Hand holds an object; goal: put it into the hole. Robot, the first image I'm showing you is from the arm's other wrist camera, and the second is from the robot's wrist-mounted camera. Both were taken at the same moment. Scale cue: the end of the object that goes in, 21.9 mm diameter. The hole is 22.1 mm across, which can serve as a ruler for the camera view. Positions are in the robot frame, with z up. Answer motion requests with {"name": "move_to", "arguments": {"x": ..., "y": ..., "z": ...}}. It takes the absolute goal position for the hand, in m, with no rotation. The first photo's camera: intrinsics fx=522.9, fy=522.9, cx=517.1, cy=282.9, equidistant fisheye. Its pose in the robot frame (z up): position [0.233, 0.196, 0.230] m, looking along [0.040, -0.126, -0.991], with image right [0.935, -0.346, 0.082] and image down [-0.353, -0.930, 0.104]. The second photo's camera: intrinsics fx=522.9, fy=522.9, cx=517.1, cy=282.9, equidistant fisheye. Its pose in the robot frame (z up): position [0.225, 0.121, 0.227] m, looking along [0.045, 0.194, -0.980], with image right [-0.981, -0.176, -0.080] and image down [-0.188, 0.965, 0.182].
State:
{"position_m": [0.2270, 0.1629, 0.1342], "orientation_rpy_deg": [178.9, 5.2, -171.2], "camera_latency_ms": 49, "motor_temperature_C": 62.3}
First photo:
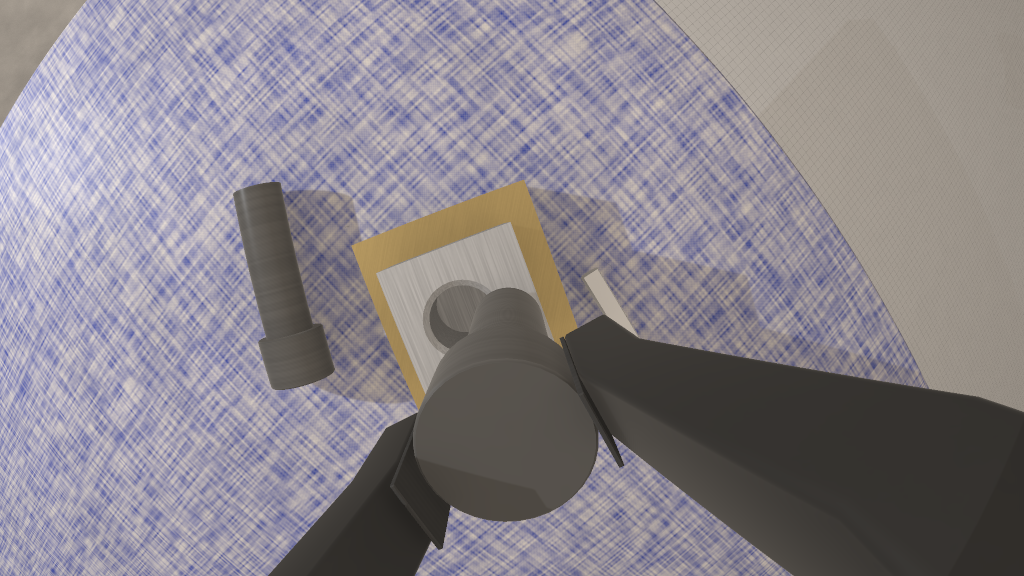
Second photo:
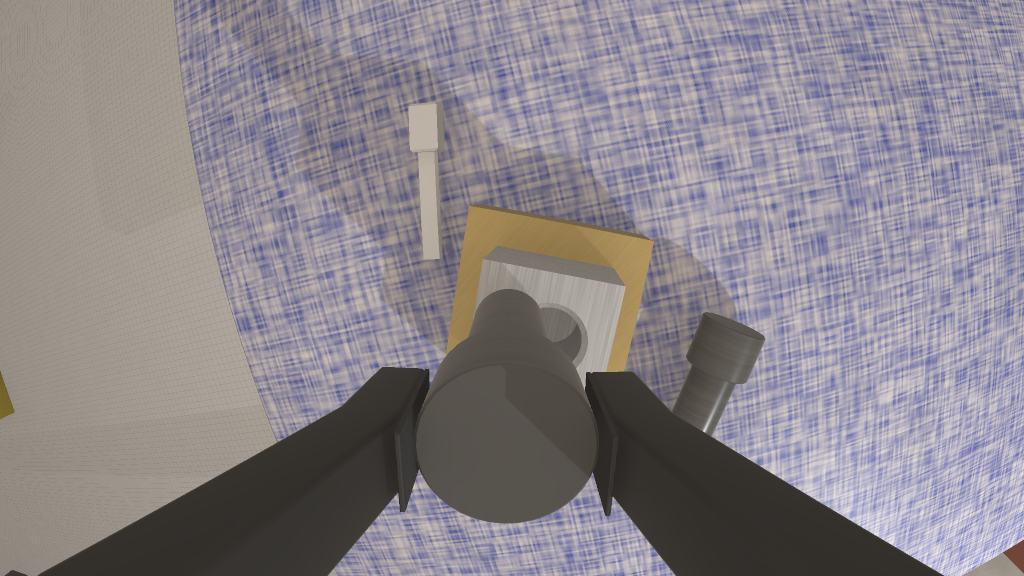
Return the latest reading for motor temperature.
62.3 C

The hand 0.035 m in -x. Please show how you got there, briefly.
Now at [0.2270, 0.1629, 0.1342]
Move by [-0.0350, 0.0000, 0.0000]
x: 0.2270 - 0.0350 = 0.1920
y: 0.1629 + 0.0000 = 0.1629
z: 0.1342 + 0.0000 = 0.1342
=> {"name": "move_to", "arguments": {"x": 0.1920, "y": 0.1629, "z": 0.1342}}

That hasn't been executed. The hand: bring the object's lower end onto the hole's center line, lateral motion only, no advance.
{"name": "move_to", "arguments": {"x": 0.2135, "y": 0.1678, "z": 0.1342}}
